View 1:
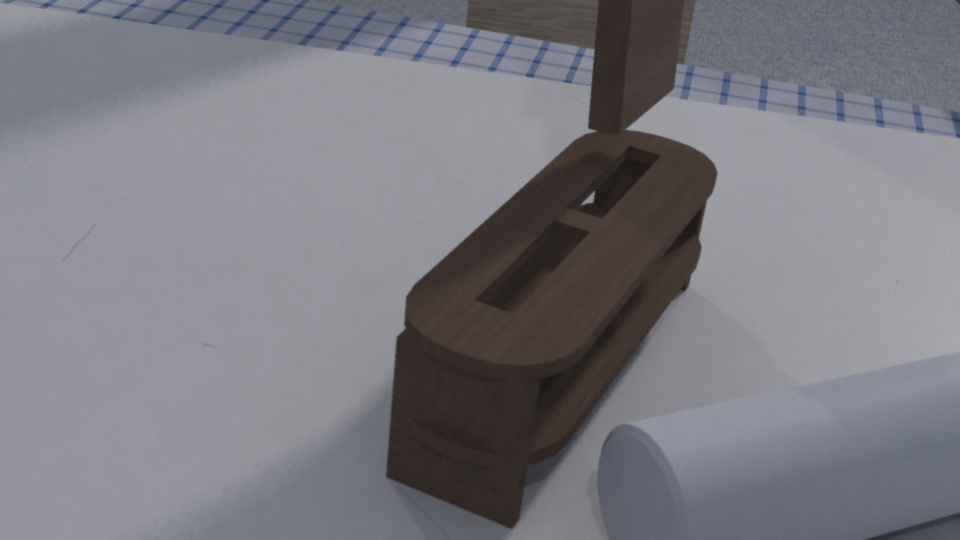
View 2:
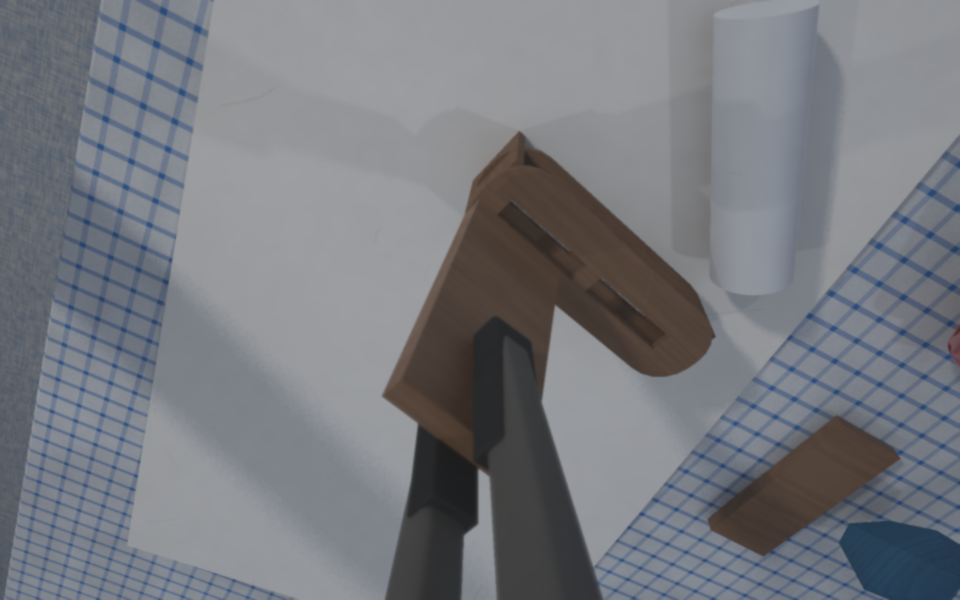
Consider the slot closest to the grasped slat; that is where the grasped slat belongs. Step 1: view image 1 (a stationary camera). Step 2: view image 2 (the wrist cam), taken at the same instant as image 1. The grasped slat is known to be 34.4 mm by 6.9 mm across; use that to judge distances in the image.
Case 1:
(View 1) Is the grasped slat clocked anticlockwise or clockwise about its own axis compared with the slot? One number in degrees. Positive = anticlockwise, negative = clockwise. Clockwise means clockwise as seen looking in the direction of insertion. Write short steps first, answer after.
Across its tip, its midline runs from x=617, y=105 to x=648, y=111
Matched to the slot, that would run from x=617, y=105 to x=648, y=111
So it's rolled about 0°
=> 0
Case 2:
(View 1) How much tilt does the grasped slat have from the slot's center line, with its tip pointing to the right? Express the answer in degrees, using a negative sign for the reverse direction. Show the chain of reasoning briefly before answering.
Tip at x=632, y=108
20 mm back along its center line: x=642, y=16
If it were straight, that would be at x=648, y=19
The difference has a component of 6.5 px to the left
At about 4.89 px/mm, that's 6.5 / 4.89 = 1.3 mm
Its back end leans asin(1.3 / 20) = 4° that way, so its tip points to the right
=> 4
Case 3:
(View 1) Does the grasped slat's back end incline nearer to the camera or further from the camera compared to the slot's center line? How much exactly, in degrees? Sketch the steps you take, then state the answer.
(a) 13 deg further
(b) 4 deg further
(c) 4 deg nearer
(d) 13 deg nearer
Tip at x=632, y=108
20 mm back along its center line: x=642, y=16
If it were straight, that would be at x=648, y=19
The difference has a component of 2.5 px further from the camera
At about 1.64 px/mm, that's 2.5 / 1.64 = 1.5 mm
Its back end leans asin(1.5 / 20) = 4° that way, so its tip points nearer to the camera
=> b
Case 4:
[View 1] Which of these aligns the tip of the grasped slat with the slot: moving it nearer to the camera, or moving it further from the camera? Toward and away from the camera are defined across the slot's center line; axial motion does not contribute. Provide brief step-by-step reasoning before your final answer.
View 1: tip at x=632, y=108, slot at x=616, y=180
View 2: tip at x=513, y=242, slot at x=542, y=241
Let g be the gap along the axis, d the offset away from view 1's camera, and s the offset to the right in view 1
s ≈ 0.8 mm
In view 1 it looks 15.5 mm out along the axis: 0.9 g + 0.44 d = 15.5
In view 2 it looks -9.2 mm across the axis (right is positive): -0.88 d + 0.47 s = -9.2
Solving: g = 11.9 mm, d = 10.9 mm
=> nearer
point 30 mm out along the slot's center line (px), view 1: x=639, y=46
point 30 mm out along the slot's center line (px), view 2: x=543, y=286
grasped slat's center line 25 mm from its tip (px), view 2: x=501, y=283
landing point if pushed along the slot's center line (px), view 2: x=514, y=226
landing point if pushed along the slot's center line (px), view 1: x=624, y=158
